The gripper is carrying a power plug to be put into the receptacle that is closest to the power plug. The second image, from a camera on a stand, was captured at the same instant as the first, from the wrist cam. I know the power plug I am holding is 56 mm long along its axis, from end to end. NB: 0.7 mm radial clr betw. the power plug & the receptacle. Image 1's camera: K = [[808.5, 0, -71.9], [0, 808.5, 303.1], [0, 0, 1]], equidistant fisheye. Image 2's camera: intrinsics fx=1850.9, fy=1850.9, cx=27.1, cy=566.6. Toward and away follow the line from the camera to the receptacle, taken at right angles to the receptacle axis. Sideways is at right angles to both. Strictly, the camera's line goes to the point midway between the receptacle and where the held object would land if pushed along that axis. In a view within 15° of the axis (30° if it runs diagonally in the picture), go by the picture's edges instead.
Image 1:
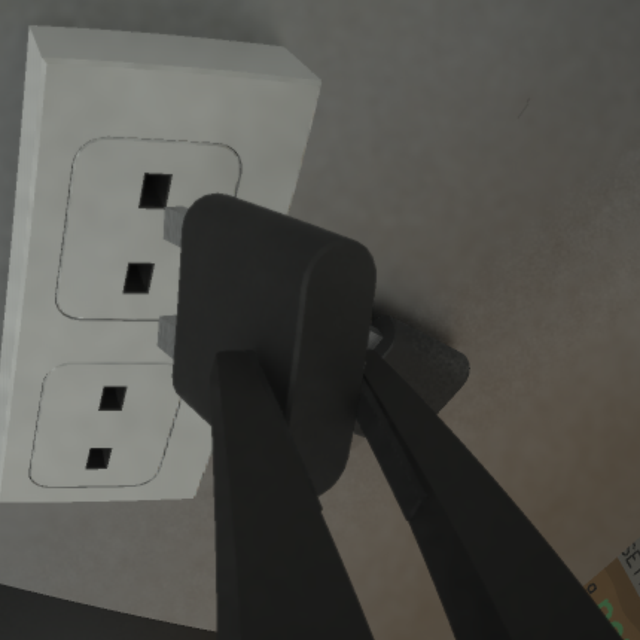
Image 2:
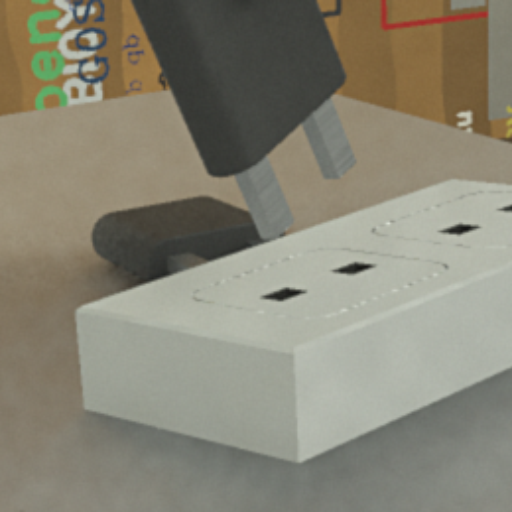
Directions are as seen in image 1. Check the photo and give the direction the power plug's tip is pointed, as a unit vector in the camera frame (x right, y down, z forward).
[-0.14, -0.28, 0.95]
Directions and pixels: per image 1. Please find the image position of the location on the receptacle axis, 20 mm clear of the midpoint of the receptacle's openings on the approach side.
[169, 290]
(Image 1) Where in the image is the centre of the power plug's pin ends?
[169, 276]
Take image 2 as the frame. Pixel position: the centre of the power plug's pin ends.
[310, 201]
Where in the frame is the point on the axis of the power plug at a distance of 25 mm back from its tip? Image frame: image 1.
[228, 313]
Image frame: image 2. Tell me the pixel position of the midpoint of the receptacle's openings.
[319, 281]
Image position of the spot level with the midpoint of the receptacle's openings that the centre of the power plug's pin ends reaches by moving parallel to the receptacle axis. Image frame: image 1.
[150, 232]
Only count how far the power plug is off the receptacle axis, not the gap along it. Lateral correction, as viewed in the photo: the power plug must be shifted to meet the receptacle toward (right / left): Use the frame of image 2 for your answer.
Right
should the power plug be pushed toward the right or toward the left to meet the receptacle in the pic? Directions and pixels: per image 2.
toward the right
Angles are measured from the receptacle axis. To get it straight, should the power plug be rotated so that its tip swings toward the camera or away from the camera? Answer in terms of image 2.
Toward the camera
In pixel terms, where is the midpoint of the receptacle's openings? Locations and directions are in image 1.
[146, 236]
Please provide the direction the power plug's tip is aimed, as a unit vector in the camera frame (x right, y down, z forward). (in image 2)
[0.43, 0.77, 0.47]
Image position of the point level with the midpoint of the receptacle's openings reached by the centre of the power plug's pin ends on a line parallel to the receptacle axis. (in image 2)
[313, 281]
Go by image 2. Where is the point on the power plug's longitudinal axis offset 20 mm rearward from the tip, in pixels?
[273, 113]
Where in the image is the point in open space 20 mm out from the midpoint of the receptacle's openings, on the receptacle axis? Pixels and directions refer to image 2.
[315, 184]
